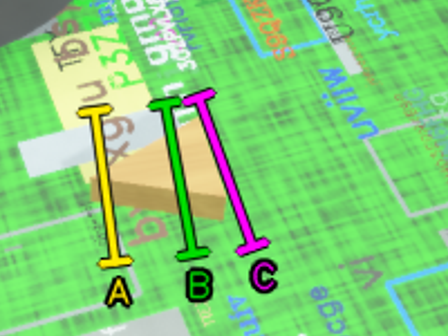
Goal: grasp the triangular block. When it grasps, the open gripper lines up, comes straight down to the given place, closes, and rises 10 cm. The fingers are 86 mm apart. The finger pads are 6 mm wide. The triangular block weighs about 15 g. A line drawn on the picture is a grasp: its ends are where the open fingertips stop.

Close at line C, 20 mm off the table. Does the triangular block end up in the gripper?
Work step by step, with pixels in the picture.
Open fingertips: (198, 97) and (252, 246)
Way in: clear.
Between the pads: nothing. They close 1 mm short of it.
Answer: No
